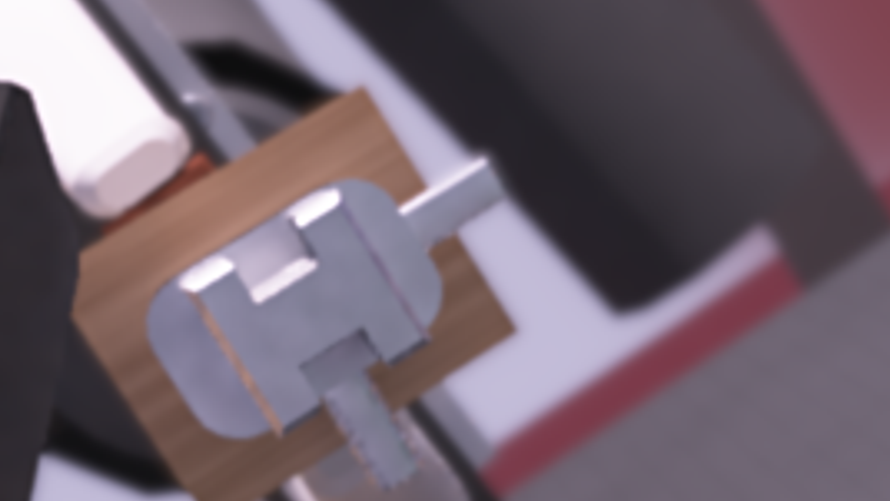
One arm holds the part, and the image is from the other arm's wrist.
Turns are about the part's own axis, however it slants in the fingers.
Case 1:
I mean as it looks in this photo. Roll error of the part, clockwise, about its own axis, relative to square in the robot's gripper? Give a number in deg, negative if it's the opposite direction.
+6
